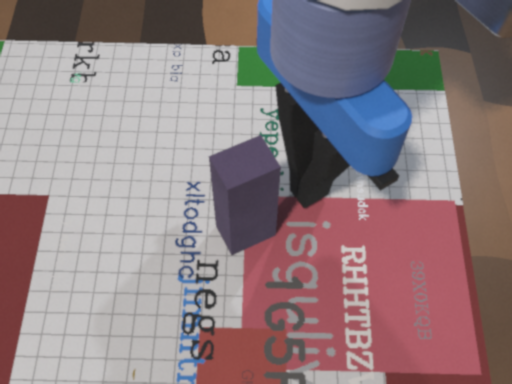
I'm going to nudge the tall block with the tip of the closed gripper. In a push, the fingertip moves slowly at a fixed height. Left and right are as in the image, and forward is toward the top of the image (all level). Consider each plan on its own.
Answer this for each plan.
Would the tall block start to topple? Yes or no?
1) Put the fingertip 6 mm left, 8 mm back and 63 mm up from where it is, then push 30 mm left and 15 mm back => Yes
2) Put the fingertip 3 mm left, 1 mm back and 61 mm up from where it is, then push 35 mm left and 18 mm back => Yes
